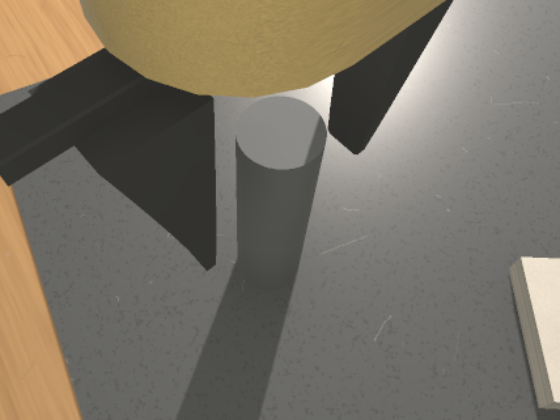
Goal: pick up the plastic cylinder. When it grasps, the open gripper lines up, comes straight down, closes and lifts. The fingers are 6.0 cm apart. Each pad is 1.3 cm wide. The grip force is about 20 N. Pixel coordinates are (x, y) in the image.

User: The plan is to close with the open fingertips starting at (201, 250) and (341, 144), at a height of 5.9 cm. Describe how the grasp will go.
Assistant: It's held firmly, and lifts cleanly.
